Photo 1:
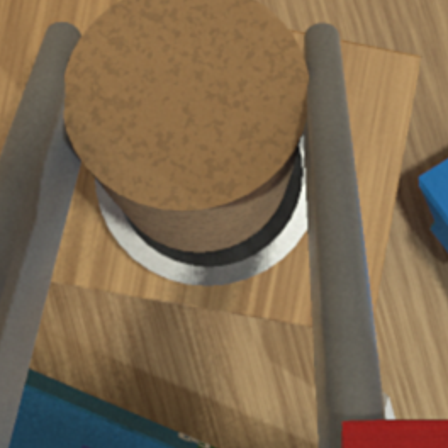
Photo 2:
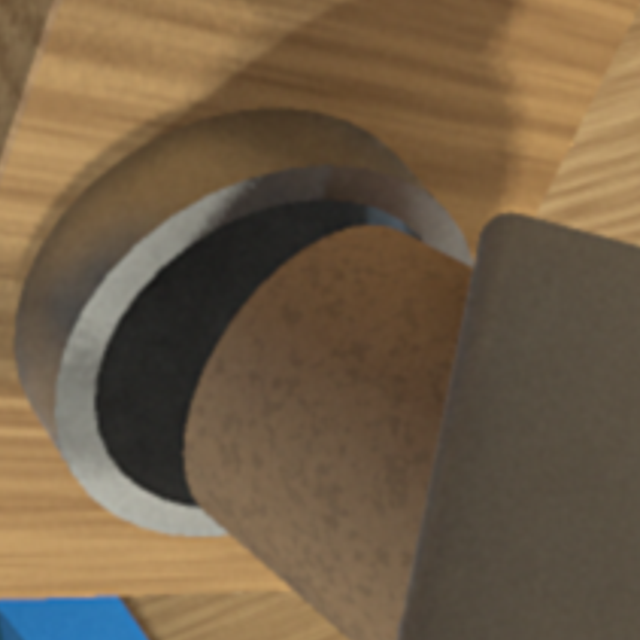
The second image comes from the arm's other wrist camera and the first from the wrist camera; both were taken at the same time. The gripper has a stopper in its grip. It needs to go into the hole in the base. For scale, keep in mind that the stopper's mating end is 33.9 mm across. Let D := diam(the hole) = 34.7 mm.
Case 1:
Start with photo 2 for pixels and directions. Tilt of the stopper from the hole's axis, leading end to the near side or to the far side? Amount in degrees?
near side, 9 deg

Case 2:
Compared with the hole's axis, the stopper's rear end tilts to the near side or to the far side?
far side

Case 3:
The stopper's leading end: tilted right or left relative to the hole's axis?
left

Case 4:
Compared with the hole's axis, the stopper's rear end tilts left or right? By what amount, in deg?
right, 16 deg
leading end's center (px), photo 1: (201, 166)
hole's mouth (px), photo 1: (209, 172)
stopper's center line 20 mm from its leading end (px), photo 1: (193, 128)
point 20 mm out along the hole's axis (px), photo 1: (210, 173)
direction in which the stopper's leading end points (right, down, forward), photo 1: [-0.04, 0.34, 0.94]
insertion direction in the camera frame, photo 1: [-0.10, 0.03, 0.99]
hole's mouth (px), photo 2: (279, 362)
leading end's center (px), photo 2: (317, 381)
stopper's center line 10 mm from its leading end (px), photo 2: (398, 435)
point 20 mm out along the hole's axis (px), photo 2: (382, 498)
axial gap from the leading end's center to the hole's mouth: 5 mm
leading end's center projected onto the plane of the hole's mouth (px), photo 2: (292, 348)
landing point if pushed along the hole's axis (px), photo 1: (201, 166)
